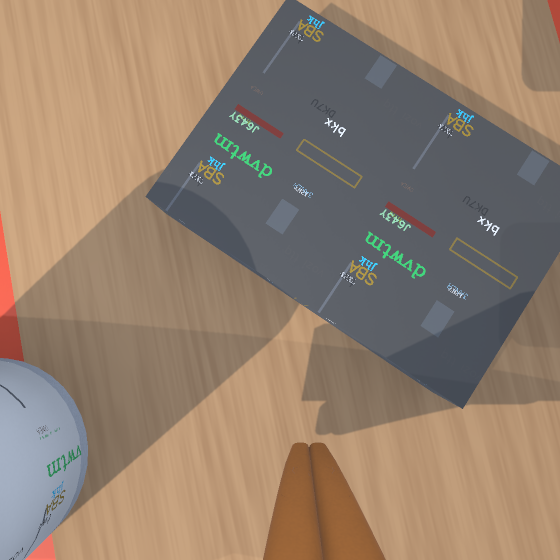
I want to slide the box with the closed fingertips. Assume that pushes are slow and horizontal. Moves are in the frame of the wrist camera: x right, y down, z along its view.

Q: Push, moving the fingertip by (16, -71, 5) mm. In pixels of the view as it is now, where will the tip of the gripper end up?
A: (351, 250)

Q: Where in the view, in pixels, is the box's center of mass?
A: (363, 203)

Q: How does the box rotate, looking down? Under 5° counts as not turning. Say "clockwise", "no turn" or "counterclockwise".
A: no turn

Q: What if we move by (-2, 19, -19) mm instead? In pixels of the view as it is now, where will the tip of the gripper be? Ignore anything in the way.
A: (308, 546)

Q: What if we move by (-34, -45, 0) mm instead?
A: (211, 325)
